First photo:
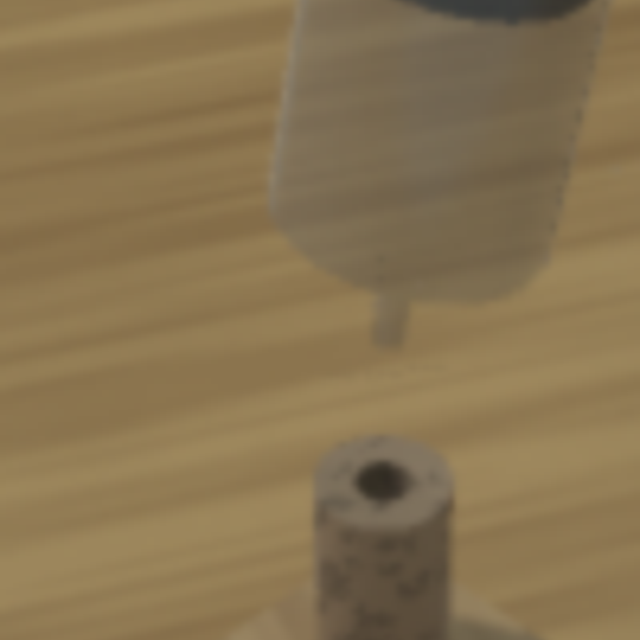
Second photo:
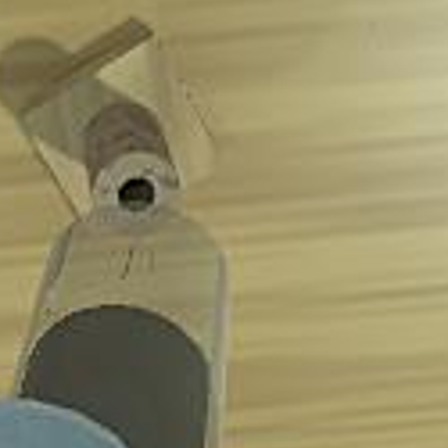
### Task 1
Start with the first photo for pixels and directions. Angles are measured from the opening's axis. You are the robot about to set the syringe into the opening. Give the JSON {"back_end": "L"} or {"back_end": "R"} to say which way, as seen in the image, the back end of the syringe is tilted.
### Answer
{"back_end": "R"}

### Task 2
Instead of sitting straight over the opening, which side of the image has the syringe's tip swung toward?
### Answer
Left

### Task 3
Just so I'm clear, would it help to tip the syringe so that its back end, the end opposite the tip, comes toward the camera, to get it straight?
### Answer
Yes

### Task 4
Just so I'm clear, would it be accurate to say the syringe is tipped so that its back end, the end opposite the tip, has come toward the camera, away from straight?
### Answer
No

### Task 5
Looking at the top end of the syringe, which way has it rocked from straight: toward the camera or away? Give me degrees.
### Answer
Away from the camera, 5°

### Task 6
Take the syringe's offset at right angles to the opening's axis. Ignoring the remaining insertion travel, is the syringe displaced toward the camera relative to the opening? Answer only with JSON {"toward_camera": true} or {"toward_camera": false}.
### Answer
{"toward_camera": false}

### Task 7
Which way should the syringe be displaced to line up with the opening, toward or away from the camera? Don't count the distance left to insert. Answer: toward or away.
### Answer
toward

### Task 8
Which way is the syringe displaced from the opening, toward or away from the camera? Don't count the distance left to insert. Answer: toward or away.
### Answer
away
